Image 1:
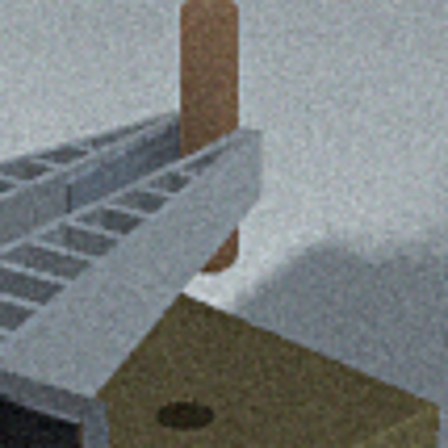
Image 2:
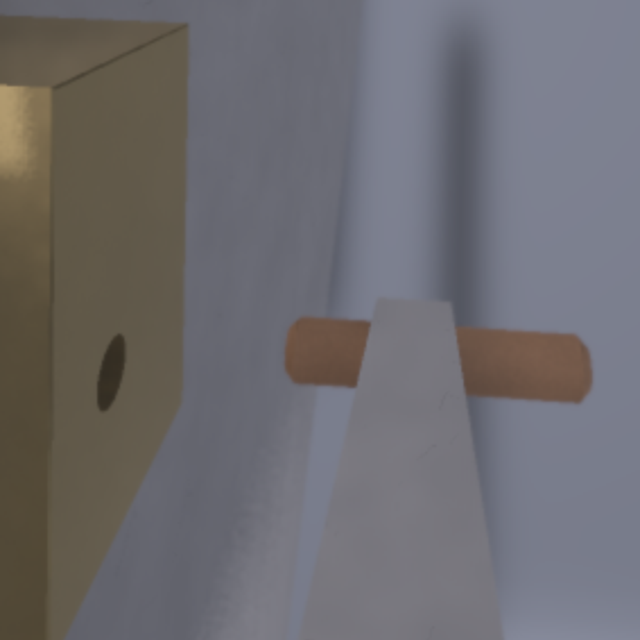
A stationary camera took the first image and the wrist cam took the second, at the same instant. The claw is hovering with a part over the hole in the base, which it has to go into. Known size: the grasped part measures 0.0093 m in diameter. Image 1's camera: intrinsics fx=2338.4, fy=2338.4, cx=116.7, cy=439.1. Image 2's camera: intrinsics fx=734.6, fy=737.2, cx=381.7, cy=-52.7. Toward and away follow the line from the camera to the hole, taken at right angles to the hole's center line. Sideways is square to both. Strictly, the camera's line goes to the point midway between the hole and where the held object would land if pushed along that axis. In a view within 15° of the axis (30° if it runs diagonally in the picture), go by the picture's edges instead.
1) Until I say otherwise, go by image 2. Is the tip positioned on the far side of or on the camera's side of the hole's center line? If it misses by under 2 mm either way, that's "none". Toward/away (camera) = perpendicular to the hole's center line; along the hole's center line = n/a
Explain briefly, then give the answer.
Image 2: tip at (288, 348), hole at (111, 372)
Image 1: tip at (209, 266), hole at (184, 415)
Let g be the gap along the axis, d the offset away from image 2's camera, and s the offset downward in image 2
s ≈ -4.7 mm
In image 2 it looks 25.6 mm out along the axis: 0.94 g + 0.34 d + 0.01 s = 25.6
In image 1 it looks 4.5 mm across the axis (right is positive): 0.98 d + 0.18 s = 4.5
Solving: g = 25.3 mm, d = 5.5 mm
Answer: Far side
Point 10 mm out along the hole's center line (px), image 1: (184, 363)
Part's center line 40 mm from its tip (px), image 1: (209, 37)
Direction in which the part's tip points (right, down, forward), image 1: [0.02, 0.87, 0.49]
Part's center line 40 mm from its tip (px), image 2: (545, 366)
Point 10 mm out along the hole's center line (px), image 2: (177, 376)
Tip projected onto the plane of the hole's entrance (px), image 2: (131, 338)
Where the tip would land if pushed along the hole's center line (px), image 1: (210, 399)
